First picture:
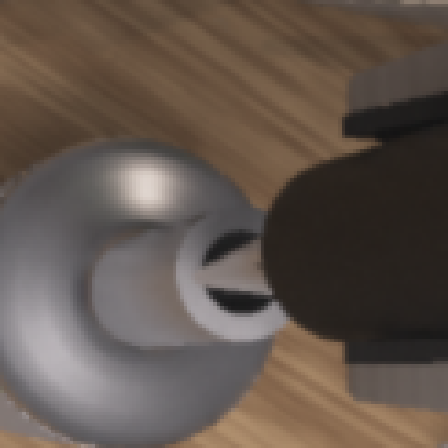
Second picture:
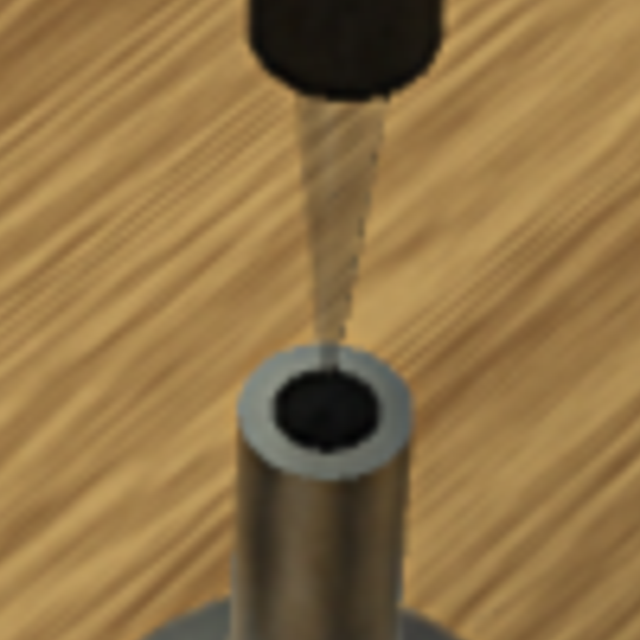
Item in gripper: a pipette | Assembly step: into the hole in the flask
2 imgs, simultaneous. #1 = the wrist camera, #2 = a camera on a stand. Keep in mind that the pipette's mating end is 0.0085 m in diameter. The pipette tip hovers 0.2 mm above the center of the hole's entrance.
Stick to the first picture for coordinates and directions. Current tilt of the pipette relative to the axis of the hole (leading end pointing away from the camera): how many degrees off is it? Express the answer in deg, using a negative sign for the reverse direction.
-1
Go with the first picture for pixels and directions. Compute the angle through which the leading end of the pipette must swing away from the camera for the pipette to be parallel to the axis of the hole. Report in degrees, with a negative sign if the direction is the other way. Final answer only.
1
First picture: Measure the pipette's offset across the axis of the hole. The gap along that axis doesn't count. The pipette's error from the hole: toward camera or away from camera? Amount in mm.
Toward camera, 4.6 mm.
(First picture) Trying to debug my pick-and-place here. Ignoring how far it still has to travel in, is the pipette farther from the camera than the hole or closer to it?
Closer
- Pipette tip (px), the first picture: (200, 277)
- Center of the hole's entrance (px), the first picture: (242, 272)
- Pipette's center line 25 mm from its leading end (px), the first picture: (284, 262)
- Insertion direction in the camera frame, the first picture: [-0.36, 0.01, 0.93]
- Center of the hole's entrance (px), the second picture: (326, 410)
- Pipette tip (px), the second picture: (328, 365)
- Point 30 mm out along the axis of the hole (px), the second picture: (339, 157)
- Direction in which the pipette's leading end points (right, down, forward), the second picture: [-0.04, 0.70, 0.72]
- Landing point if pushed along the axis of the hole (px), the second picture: (328, 366)
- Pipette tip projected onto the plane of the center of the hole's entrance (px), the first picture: (200, 277)
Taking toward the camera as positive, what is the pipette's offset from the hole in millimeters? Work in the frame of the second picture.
-4.6 mm
